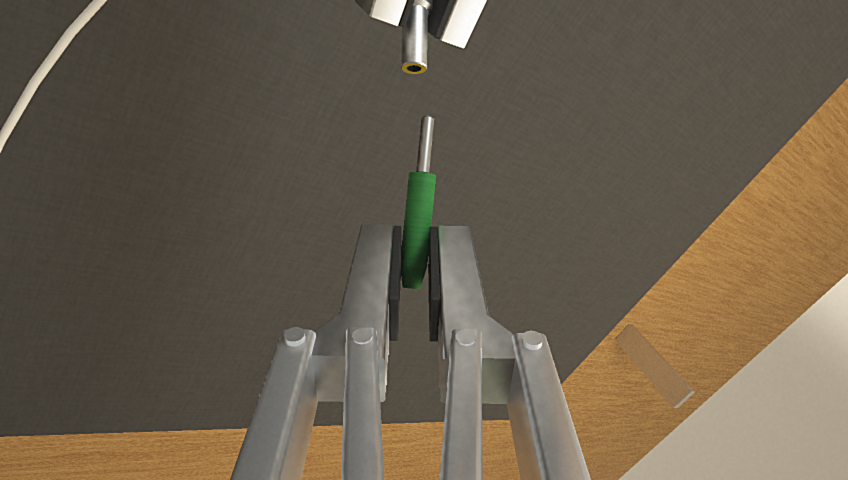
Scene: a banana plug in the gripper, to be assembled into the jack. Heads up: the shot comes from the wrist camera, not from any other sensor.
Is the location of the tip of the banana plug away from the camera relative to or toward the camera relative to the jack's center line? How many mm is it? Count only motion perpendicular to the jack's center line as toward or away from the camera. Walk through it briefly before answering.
Tip at (428, 116), jack at (414, 68)
Gap along the axis ≈ 16.8 mm
Pushed straight in, it lands at (428, 65)
Its miss has a component of 3.7 px toward the camera
Scale that way ≈ 1.43 px/mm
Offset = 3.7 / 1.43 = 2.6 mm
Answer: Toward, 2.6 mm
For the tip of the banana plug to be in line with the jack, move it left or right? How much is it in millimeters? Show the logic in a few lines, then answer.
Tip at (428, 116), jack at (414, 68)
Gap along the axis ≈ 16.8 mm
Pushed straight in, it lands at (428, 65)
Its miss has a component of 14.7 px right
Scale that way ≈ 3.18 px/mm
Offset = 14.7 / 3.18 = 4.6 mm
Answer: Left, 4.6 mm
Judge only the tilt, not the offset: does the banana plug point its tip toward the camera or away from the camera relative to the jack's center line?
Toward
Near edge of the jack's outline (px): (414, 65)
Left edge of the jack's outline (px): (406, 68)
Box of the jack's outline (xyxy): [406, 65, 421, 71]
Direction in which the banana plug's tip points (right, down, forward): [0.10, -0.99, 0.05]
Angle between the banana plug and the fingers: 52°
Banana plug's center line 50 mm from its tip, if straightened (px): (425, 279)
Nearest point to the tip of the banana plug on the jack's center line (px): (413, 119)
